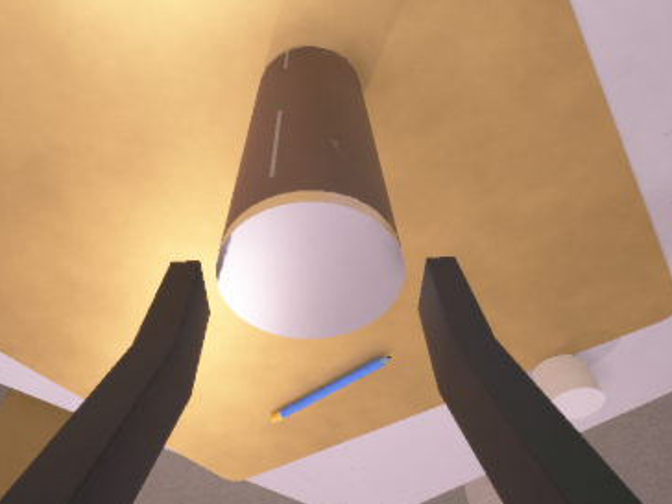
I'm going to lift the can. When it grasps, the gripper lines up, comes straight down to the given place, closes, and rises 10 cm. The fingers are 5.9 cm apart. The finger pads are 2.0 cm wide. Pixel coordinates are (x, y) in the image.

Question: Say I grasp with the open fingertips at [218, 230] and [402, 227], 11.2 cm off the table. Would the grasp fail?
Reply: No.
